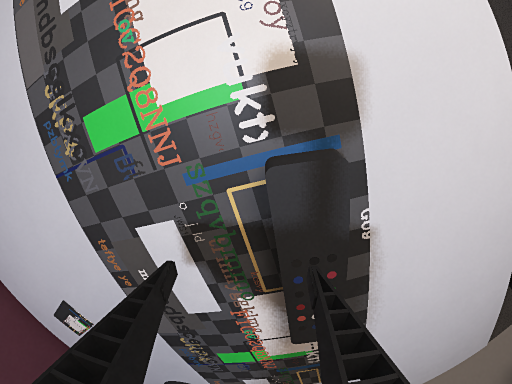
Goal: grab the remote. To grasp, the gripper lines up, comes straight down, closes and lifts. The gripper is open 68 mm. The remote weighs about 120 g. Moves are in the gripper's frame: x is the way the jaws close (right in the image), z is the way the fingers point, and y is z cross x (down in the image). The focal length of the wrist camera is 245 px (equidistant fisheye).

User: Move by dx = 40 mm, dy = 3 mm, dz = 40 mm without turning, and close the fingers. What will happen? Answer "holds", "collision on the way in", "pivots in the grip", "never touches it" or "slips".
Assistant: holds

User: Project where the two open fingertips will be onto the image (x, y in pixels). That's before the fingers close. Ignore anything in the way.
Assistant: (254, 233) and (355, 233)

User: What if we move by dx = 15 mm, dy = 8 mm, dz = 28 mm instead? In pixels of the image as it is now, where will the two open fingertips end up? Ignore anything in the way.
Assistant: (215, 249) and (323, 250)

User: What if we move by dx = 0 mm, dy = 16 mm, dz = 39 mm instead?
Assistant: (196, 247) and (296, 250)

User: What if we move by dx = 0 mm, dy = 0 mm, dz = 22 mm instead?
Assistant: (187, 242) and (302, 246)

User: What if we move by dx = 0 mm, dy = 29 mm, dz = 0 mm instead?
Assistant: (185, 303) and (300, 308)

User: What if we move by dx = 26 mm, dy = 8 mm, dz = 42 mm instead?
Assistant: (234, 237) and (334, 238)

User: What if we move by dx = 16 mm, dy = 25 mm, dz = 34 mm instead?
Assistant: (219, 262) and (318, 264)

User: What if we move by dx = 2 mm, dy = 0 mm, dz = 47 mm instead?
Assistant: (199, 222) and (300, 224)
